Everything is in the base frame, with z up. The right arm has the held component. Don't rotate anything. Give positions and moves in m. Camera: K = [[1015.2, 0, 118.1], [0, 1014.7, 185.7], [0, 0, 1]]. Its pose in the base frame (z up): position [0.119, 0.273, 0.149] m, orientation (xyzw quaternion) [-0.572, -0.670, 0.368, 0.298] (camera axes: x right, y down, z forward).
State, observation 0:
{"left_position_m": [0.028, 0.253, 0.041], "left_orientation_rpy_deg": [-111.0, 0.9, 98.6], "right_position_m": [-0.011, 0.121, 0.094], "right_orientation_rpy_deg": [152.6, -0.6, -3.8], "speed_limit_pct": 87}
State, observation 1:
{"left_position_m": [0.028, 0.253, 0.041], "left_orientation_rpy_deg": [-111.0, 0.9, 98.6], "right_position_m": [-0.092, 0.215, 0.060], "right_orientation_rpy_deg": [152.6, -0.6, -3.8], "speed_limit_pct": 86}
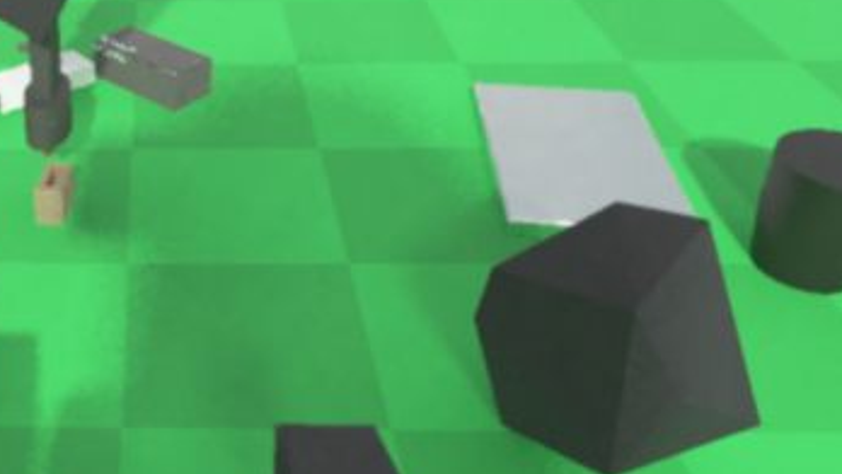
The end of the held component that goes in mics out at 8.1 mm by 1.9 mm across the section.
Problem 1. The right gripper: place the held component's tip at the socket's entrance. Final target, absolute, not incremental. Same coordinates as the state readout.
[-0.088, 0.217, 0.055]
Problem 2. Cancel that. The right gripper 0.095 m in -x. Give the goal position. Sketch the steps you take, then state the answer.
Now at [-0.092, 0.215, 0.060]
Move by [-0.095, 0.000, 0.000]
x: -0.092 - 0.095 = -0.187
y: 0.215 + 0.000 = 0.215
z: 0.060 + 0.000 = 0.060
Answer: [-0.187, 0.215, 0.060]
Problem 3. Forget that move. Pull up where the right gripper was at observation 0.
[-0.011, 0.121, 0.094]
